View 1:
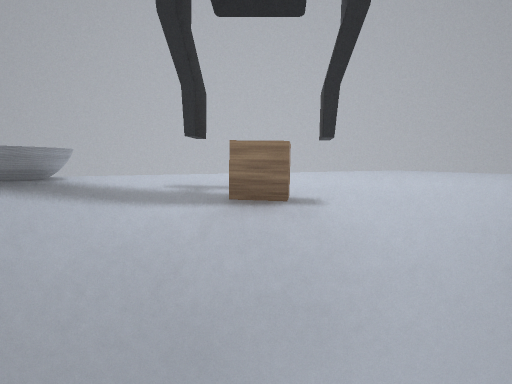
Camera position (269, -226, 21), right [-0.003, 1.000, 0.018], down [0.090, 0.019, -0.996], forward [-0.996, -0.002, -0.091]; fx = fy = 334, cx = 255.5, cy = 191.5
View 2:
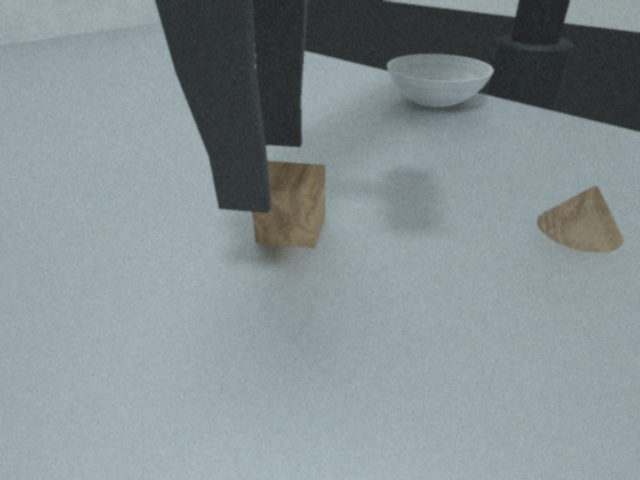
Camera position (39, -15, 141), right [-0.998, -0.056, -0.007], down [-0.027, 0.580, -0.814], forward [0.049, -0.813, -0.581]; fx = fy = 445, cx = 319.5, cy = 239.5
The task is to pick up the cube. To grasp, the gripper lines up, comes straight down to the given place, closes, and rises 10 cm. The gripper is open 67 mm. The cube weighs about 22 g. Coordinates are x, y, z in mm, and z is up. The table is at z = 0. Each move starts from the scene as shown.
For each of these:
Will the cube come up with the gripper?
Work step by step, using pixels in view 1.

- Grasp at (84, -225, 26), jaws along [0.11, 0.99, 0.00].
Open fingertips: (200, 151) and (321, 153)
Their height above the table: 26 mm
Way in: clear.
The fingers overlap it by 7 mm from their tips.
Width at the pads: 32 mm
Once gripped, the pads press on it head-on.
Weight: about 22 g
Center of mass: (261, 170), 12 mm horizontally from the middle of where it's gripped
The pads can hold that.
Answer: Yes

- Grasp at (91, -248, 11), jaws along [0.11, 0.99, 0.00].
Open fingertips: (155, 178) and (278, 181)
Their height above the table: 11 mm
Way in: a finger hits the cube at (289, 142).
Answer: No

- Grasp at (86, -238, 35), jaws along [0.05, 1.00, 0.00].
Open fingertips: (173, 134) and (297, 136)
Their height above the table: 35 mm
Way in: clear.
Between the pads: nothing. They close 2 mm short of it.
Answer: No

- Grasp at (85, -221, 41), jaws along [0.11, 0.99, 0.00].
Open fingertips: (206, 125) and (329, 126)
Their height above the table: 41 mm
Way in: clear.
Between the pads: nothing. They close 8 mm short of it.
Answer: No
